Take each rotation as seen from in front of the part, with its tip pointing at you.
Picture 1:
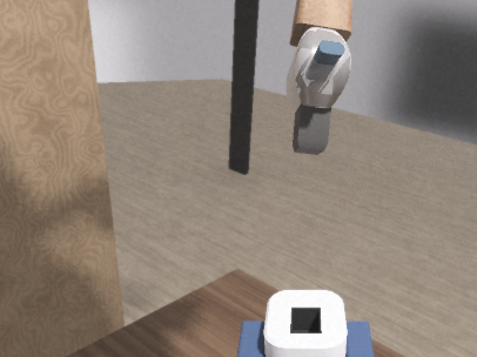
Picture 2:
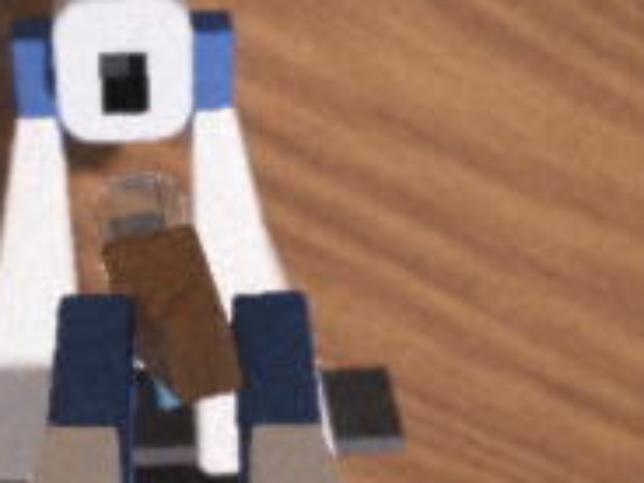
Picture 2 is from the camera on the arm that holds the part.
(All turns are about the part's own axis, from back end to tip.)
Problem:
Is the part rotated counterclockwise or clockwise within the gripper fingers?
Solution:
clockwise
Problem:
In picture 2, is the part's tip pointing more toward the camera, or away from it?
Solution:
away
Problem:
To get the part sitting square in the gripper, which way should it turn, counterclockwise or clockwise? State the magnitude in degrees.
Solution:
10 deg counterclockwise
